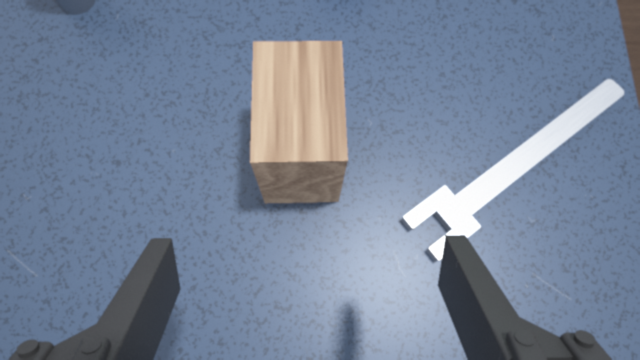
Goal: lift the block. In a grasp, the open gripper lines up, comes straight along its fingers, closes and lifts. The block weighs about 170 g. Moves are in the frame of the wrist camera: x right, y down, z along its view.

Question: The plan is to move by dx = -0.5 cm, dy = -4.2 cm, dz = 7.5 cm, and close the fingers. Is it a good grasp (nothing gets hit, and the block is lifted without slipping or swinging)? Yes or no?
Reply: Yes

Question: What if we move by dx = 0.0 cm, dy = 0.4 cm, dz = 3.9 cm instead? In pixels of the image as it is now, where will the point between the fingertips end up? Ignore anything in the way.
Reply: (311, 255)

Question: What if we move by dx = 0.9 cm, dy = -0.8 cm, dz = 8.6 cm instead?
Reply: (330, 219)

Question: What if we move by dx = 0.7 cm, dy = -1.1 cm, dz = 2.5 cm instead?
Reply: (327, 224)
